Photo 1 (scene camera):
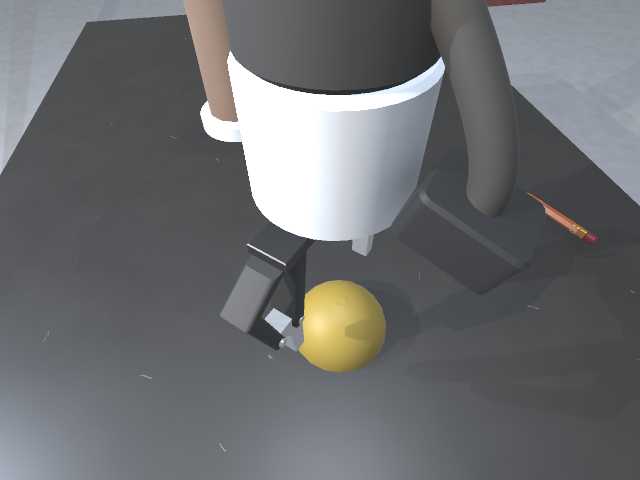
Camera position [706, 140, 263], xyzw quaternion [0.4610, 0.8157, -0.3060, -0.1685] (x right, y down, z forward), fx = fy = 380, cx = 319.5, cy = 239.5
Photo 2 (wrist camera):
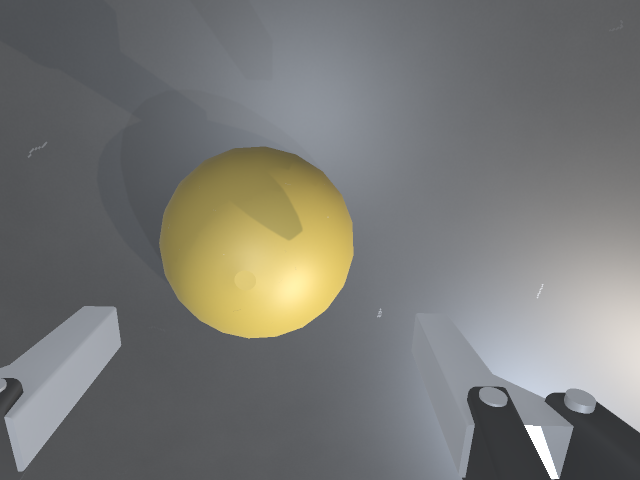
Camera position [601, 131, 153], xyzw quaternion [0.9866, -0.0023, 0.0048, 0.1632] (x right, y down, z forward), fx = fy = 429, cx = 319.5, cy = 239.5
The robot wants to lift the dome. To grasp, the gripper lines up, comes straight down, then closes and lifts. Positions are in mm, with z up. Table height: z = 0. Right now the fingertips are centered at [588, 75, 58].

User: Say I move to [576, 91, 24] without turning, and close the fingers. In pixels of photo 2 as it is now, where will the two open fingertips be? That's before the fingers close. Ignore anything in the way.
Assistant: [119, 227] and [355, 233]

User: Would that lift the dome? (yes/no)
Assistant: no
